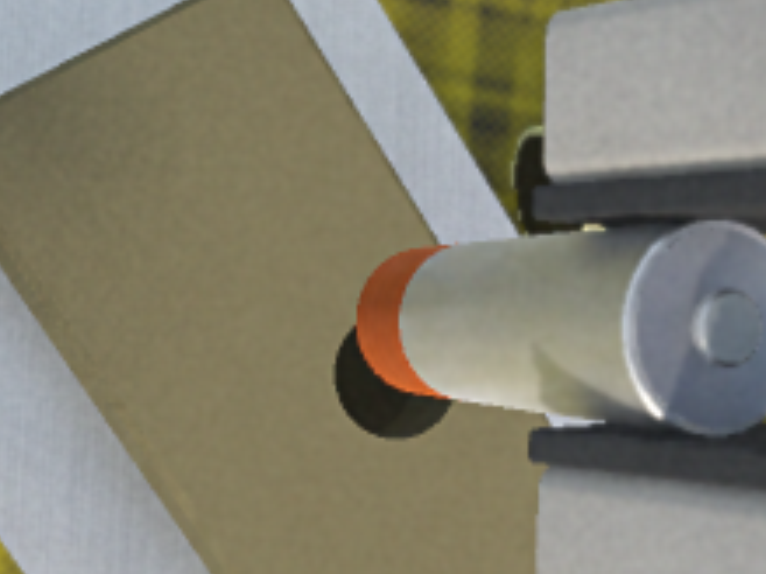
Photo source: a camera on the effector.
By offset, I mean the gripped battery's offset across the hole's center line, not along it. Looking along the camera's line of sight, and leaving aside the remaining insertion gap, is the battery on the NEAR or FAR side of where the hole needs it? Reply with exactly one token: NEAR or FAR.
NEAR
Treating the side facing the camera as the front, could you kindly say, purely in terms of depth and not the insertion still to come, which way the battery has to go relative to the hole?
Toward the back
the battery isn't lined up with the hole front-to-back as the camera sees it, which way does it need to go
back, away from the camera
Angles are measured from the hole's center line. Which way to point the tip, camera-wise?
Away from the camera.
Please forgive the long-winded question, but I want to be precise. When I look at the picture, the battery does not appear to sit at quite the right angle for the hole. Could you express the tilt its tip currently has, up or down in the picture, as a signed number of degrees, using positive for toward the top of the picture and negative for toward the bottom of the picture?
+4°
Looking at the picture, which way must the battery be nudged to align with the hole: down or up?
Down
